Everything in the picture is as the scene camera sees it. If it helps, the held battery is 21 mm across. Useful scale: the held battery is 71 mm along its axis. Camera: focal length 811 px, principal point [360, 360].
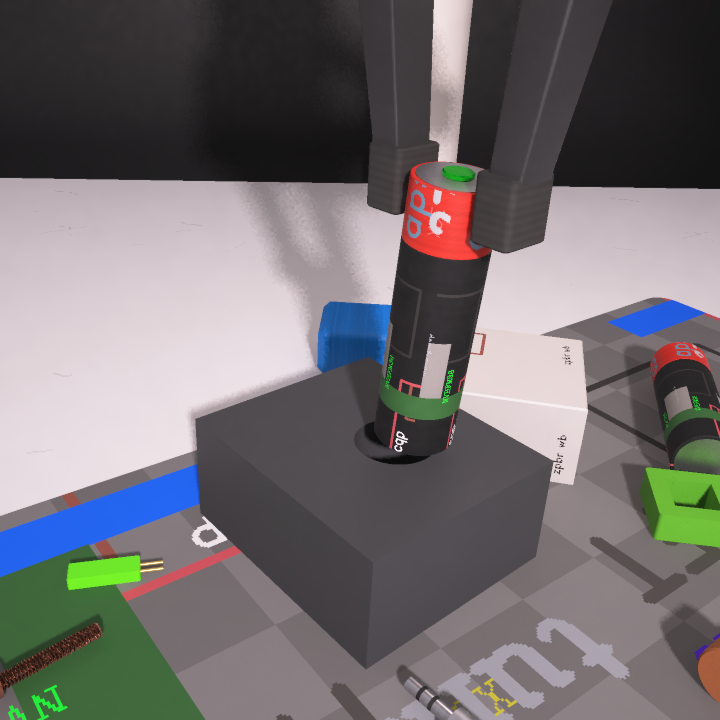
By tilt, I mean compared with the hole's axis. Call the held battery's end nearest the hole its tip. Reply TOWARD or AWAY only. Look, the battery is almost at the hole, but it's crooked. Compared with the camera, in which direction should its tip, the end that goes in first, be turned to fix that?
TOWARD
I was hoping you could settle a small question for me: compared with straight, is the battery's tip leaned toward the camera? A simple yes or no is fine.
No
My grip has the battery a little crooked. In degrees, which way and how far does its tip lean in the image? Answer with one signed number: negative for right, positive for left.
4°
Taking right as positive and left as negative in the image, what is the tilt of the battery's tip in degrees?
-4°
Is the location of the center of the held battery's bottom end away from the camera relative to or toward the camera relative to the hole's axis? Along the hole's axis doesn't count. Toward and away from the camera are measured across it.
toward
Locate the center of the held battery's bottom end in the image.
[413, 431]
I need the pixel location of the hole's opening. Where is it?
[395, 440]
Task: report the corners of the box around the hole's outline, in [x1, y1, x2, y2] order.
[354, 419, 436, 464]
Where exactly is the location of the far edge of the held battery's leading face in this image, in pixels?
[415, 409]
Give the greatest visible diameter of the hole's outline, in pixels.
82 px
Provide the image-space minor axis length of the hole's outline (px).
45 px
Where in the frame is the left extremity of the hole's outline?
[354, 437]
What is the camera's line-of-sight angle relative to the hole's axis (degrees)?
57°
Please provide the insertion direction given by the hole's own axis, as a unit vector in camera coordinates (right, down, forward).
[-0.05, 0.89, 0.46]
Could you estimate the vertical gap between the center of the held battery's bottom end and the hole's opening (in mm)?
5.2 mm
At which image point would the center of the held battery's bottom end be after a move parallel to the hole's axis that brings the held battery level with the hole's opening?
[411, 448]
